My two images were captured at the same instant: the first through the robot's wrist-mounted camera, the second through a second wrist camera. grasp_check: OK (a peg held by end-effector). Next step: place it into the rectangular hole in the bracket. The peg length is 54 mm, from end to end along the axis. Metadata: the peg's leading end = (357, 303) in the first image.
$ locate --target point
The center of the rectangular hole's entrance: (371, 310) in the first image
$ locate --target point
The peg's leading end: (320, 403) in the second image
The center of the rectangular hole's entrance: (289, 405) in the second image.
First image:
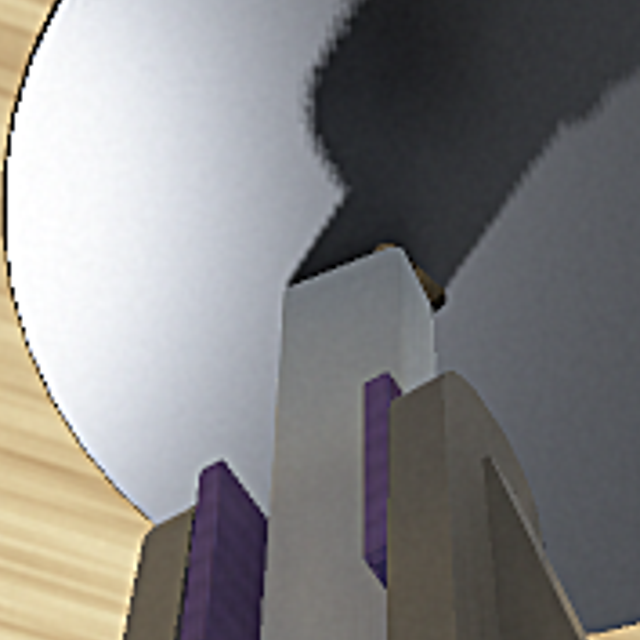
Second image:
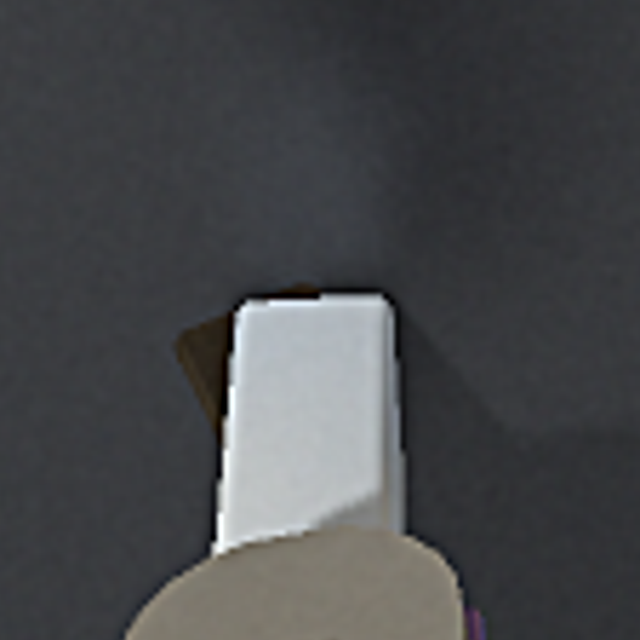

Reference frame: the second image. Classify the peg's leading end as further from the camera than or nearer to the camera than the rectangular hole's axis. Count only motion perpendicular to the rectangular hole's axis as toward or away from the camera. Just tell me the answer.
nearer
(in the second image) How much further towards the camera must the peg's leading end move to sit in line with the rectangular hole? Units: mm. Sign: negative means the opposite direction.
-0.7
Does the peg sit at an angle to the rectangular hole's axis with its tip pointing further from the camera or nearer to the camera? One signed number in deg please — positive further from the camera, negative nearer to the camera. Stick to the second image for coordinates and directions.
0
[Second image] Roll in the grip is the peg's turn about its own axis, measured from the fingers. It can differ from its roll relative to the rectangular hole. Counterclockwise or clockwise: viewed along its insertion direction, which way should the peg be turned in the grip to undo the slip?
It should be turned counterclockwise in the grip.
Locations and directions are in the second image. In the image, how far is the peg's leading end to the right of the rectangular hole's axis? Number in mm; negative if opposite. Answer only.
1.4
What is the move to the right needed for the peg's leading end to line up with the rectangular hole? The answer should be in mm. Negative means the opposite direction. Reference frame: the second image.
-1.4
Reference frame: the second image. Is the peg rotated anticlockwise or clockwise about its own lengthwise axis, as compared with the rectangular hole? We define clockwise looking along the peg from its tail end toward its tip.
clockwise
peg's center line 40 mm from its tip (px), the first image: (356, 612)
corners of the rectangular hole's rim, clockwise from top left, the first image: (291, 323), (387, 238), (452, 297), (356, 380)
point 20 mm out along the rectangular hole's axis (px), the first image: (372, 447)
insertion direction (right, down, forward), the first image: [0.01, -0.41, 0.91]
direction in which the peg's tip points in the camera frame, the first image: [0.01, -0.41, 0.91]
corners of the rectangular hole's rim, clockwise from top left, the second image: (166, 337), (315, 276), (411, 471), (264, 531)
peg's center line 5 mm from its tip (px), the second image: (317, 464)
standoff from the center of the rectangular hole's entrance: 0.9 mm
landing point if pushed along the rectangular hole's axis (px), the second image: (320, 392)
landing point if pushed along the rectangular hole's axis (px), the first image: (357, 298)
